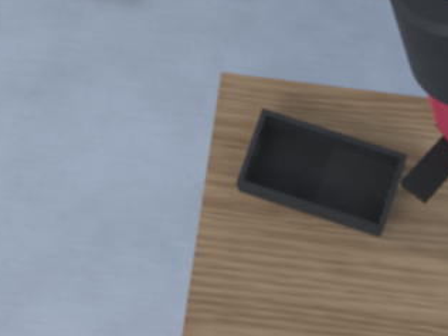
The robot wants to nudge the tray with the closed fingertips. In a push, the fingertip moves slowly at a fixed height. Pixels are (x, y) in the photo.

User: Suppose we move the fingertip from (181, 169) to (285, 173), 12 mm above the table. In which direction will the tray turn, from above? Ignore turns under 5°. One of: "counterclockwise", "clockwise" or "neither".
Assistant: neither
